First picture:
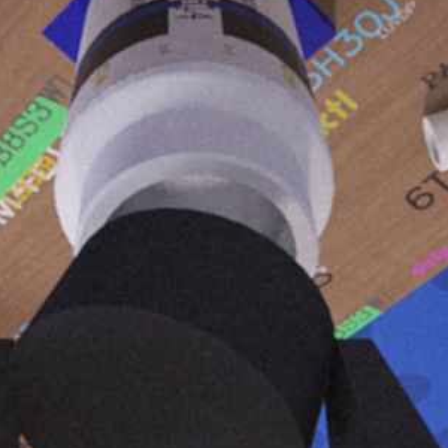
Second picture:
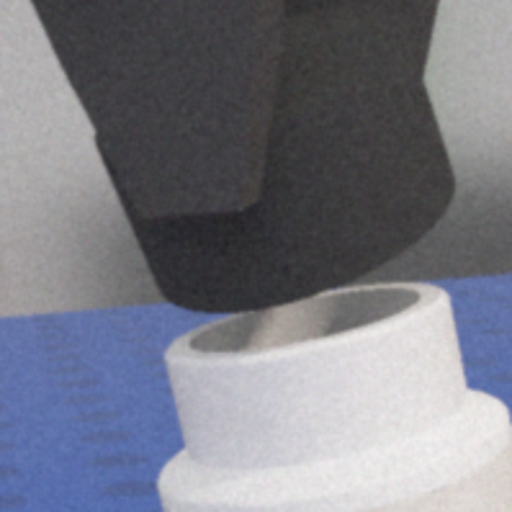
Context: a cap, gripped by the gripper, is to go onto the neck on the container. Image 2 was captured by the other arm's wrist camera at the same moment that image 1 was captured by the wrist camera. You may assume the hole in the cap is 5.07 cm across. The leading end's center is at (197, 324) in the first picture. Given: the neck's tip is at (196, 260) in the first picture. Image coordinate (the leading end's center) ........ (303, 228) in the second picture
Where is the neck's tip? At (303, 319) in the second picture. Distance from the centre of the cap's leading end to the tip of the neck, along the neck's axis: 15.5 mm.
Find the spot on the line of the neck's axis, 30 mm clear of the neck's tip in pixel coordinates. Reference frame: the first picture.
(199, 364)
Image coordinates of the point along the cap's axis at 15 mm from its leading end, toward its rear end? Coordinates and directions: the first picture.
(172, 377)
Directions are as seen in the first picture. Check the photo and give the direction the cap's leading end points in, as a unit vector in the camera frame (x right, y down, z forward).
[0.31, -0.58, 0.75]
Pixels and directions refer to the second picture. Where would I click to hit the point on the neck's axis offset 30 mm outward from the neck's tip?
(267, 148)
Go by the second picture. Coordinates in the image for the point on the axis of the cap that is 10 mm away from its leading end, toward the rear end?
(283, 177)
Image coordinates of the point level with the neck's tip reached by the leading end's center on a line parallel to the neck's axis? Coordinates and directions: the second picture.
(322, 316)
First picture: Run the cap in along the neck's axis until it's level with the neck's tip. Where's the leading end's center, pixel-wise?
(195, 274)
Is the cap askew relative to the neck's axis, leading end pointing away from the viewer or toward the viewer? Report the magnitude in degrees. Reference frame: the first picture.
1.1° away
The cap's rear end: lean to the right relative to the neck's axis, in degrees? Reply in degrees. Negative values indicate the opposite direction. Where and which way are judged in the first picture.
-18.3
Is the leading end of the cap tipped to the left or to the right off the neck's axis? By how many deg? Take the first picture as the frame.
18.3° right
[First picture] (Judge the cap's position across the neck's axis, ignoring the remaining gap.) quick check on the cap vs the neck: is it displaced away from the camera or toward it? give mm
away from the camera, 3.5 mm
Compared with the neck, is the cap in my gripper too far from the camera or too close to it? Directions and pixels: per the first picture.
It's too far from the camera.
